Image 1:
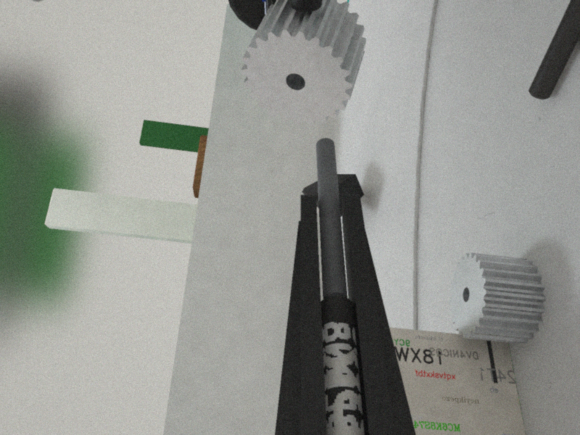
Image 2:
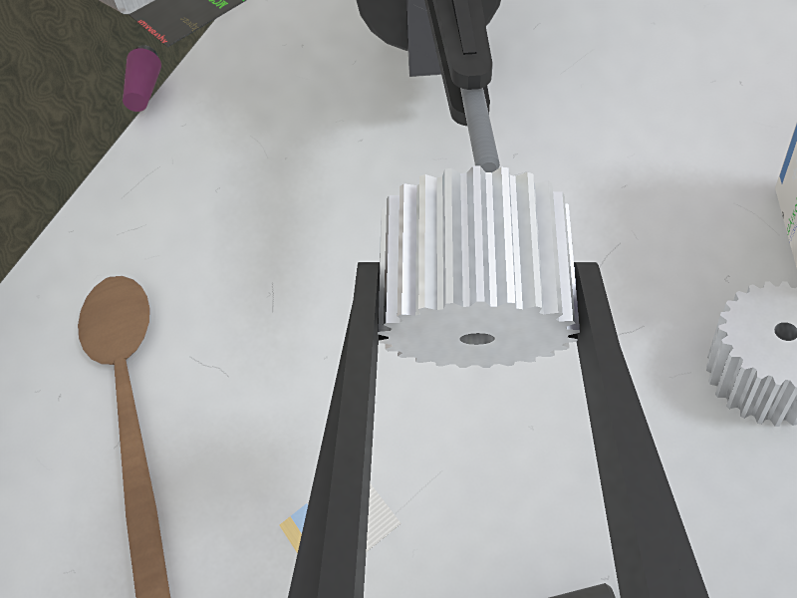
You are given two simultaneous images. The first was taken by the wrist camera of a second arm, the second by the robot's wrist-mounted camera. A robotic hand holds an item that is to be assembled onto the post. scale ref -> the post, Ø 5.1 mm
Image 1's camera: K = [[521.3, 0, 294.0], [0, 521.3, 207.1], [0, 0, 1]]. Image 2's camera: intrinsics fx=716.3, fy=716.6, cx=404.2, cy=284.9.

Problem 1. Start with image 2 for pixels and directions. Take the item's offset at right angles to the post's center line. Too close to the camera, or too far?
Too close.
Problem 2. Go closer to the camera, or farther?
Farther.
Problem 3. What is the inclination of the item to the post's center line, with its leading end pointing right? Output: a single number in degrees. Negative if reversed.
8
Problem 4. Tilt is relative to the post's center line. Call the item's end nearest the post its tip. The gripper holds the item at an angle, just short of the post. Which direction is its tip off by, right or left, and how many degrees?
Right, 8 degrees
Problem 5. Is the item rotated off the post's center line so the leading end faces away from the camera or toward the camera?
Toward
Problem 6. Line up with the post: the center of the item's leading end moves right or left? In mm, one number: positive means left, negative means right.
-4.5
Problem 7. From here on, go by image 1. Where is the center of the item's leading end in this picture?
(295, 81)
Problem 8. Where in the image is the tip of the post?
(325, 143)
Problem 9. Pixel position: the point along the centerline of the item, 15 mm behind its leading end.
(307, 52)
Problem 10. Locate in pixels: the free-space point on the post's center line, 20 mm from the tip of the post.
(322, 101)
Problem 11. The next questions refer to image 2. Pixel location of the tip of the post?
(488, 168)
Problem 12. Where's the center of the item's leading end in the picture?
(473, 216)
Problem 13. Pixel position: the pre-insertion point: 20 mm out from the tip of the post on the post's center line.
(503, 240)
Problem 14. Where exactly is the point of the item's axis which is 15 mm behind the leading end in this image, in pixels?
(475, 293)
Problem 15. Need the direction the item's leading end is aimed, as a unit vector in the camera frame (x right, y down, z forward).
[0.01, -0.92, 0.40]
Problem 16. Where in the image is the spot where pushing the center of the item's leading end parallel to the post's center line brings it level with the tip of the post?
(460, 140)
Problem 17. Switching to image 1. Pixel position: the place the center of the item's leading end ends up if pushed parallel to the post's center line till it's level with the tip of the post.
(295, 125)
